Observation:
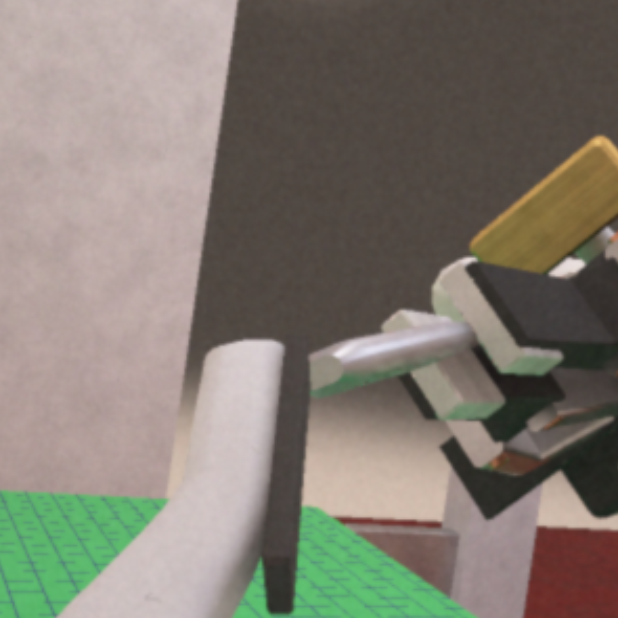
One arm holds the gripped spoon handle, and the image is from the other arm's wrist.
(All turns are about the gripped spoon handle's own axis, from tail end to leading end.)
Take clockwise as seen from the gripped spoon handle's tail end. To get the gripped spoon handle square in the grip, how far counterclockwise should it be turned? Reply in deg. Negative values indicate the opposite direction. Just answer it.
-16
